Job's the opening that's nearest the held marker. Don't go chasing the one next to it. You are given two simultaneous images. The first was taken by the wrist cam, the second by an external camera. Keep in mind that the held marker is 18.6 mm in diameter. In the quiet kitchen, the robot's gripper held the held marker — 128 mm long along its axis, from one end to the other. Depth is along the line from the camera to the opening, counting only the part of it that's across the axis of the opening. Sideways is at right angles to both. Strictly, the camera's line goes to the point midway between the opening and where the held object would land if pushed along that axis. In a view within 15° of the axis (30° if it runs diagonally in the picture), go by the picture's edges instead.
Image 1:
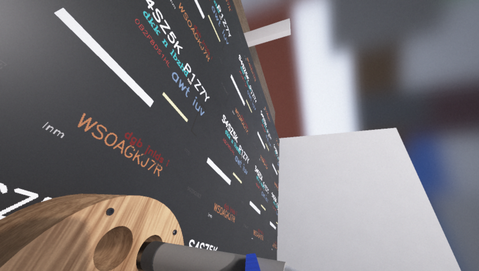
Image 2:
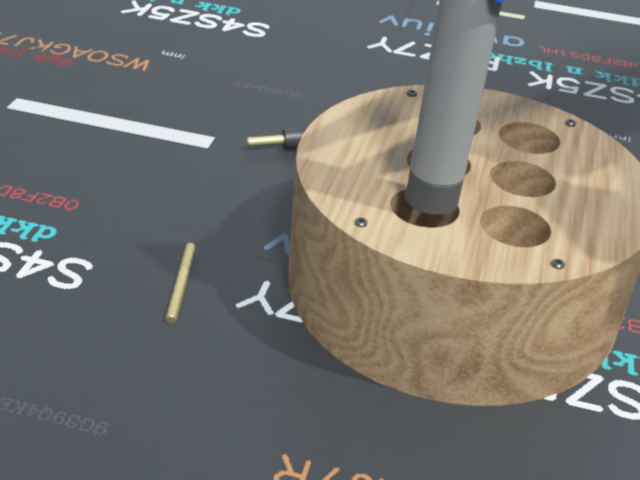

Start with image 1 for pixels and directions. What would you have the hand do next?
It's lined up and straight, so slide it straight in.
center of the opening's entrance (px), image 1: [150, 253]
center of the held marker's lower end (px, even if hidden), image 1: [150, 255]
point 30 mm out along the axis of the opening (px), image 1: [182, 259]
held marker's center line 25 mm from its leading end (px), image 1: [177, 260]
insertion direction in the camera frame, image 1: [-0.92, 0.10, 0.37]
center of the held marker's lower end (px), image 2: [431, 200]
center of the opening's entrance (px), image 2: [425, 207]
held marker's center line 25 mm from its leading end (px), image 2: [443, 138]
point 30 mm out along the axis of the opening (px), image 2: [437, 132]
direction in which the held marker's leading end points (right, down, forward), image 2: [-0.09, 0.80, 0.60]
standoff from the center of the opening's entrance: 2 mm
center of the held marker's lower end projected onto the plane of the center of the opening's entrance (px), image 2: [430, 206]
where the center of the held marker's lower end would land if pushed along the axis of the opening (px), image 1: [148, 254]

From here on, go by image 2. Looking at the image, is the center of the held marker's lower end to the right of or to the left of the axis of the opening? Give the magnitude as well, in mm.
2 mm right

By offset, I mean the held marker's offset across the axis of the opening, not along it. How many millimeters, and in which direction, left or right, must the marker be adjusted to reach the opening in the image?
2 mm, left
